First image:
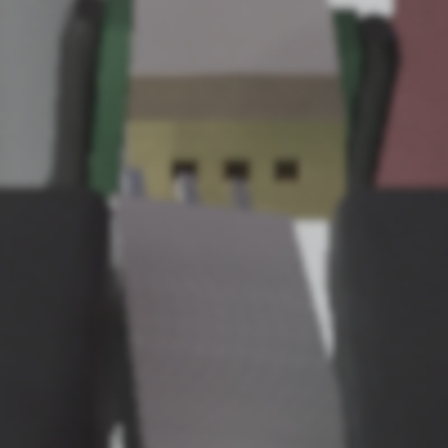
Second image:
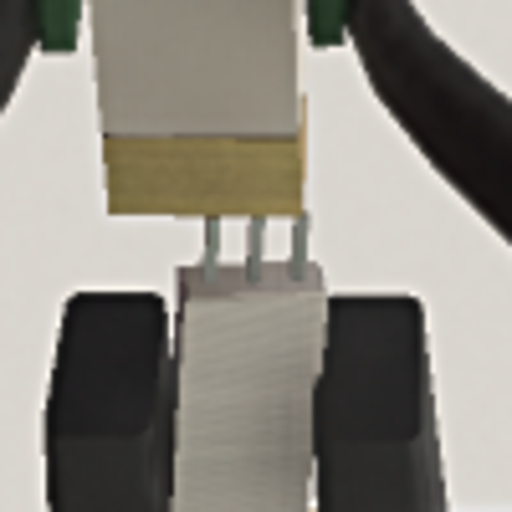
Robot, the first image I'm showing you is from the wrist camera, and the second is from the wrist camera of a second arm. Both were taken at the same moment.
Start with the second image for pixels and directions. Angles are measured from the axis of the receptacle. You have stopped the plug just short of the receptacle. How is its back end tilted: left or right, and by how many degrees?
Left, 6.0°
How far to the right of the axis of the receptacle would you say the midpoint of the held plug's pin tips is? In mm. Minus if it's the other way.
3.6
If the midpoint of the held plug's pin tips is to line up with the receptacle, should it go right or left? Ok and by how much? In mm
left, 3.6 mm
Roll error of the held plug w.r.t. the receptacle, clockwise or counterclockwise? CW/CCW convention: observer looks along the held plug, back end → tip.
clockwise
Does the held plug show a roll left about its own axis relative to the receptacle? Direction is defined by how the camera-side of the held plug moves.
no
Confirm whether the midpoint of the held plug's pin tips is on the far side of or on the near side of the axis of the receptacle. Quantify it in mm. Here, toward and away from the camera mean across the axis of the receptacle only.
far side, 1.3 mm
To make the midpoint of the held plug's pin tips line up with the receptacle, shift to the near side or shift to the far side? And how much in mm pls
near side, 1.3 mm
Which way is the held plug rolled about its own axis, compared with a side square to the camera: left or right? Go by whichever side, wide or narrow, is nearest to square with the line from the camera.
right
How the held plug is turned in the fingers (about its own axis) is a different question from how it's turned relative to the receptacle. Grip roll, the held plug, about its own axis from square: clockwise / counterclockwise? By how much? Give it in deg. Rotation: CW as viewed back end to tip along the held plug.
clockwise, 12.0°
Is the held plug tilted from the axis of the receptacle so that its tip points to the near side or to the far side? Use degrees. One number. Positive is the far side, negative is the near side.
1.8
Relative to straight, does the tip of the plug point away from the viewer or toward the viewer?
away
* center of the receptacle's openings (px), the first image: (236, 171)
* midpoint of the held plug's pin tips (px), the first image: (185, 180)
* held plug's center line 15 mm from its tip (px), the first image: (209, 309)
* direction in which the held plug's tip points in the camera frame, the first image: [-0.11, -0.45, 0.89]
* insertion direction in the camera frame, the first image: [-0.01, -0.41, 0.91]
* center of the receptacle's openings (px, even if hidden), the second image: (209, 183)
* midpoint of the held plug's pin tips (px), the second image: (258, 214)
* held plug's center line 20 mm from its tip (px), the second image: (243, 408)
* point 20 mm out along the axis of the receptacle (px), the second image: (222, 376)
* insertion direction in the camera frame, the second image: [-0.05, -0.86, -0.51]
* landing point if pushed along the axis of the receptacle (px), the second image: (255, 170)
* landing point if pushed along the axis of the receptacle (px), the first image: (186, 150)
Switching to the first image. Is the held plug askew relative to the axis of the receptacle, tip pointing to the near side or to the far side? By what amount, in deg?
near side, 2.5°
